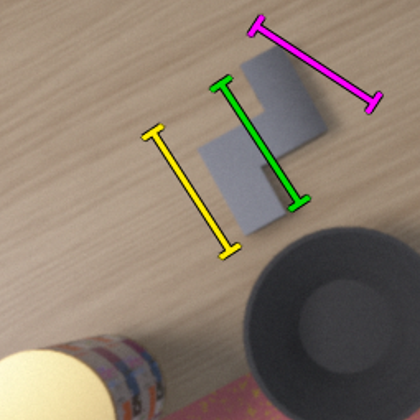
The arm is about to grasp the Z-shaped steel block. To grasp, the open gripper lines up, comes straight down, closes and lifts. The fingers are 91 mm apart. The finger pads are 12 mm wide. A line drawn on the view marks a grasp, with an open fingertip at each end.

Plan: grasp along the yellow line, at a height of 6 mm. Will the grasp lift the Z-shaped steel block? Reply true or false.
false
